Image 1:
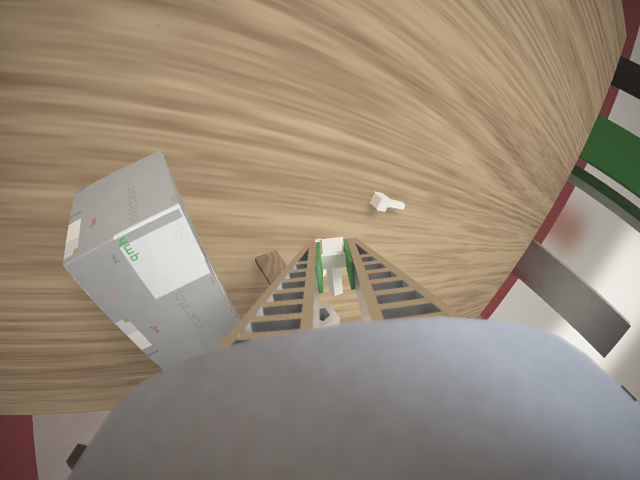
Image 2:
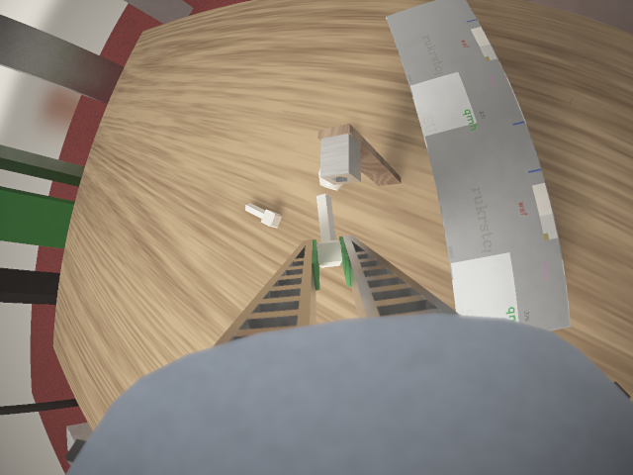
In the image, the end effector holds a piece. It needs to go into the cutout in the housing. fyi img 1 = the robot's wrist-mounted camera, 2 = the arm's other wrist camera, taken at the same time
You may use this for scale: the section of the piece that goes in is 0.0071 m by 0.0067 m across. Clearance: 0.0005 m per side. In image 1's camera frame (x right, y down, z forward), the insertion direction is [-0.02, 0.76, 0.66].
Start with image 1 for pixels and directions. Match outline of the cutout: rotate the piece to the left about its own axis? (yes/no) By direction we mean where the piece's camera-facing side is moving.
No
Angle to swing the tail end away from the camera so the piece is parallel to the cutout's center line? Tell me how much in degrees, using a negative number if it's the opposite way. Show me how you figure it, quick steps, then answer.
Leading end at [336, 290]
30 mm back along its center line: [332, 249]
If it were straight, that would be at [340, 246]
The difference has a component of 3.5 px nearer to the camera
At about 1.49 px/mm, that's 3.5 / 1.49 = 2.3 mm
Its tail end leans asin(2.3 / 30) = 4° that way, so its leading end points further from the camera
=> +4
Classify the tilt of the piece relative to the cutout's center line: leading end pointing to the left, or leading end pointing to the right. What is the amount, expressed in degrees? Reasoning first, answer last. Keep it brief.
Leading end at [336, 290]
30 mm back along its center line: [332, 249]
If it were straight, that would be at [340, 246]
The difference has a component of 8.2 px to the left
At about 2.25 px/mm, that's 8.2 / 2.25 = 3.6 mm
Its tail end leans asin(3.6 / 30) = 7° that way, so its leading end points to the right
=> 7° right
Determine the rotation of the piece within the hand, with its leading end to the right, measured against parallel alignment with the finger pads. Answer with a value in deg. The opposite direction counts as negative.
0
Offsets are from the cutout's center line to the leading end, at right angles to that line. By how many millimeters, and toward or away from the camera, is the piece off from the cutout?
12.1 mm away from the camera.
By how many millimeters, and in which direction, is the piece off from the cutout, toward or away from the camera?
12.1 mm away from the camera
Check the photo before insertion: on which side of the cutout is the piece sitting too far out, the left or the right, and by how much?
The right, 6.6 mm
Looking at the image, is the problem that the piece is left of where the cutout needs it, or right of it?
It's right of it.
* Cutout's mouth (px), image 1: [321, 314]
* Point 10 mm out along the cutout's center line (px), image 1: [322, 301]
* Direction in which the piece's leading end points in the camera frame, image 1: [0.11, 0.71, 0.70]
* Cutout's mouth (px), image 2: [340, 179]
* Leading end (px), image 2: [322, 195]
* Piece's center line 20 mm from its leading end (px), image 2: [327, 237]
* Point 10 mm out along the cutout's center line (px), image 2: [340, 201]
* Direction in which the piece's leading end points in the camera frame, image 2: [-0.10, -0.98, 0.18]
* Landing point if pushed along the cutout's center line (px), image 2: [323, 186]
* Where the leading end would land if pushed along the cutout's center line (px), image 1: [335, 296]
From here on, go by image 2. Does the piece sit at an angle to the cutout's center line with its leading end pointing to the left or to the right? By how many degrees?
7° left
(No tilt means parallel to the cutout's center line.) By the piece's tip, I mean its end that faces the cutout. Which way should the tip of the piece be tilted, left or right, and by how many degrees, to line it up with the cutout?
Right, 7 degrees
